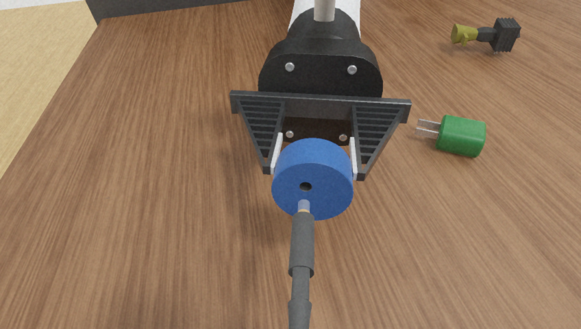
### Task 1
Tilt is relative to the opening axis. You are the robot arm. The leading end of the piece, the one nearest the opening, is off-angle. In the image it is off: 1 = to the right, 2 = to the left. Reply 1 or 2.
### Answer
2
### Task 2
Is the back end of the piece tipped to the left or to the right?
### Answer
right
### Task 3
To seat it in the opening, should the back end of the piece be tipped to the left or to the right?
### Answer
left
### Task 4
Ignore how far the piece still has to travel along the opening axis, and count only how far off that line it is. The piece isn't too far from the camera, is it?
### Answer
Yes, it is.
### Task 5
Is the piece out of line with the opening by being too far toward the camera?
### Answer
No
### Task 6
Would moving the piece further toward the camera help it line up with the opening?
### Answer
Yes
